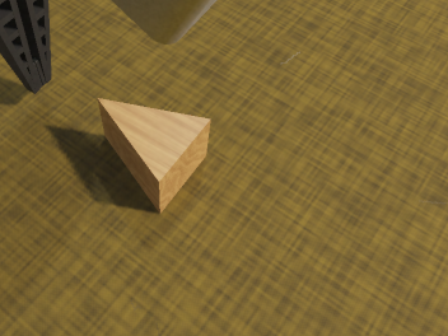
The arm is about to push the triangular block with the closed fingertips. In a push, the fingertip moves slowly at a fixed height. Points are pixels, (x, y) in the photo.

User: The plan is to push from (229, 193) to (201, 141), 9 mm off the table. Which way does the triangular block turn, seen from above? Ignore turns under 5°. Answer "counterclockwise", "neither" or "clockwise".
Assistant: counterclockwise
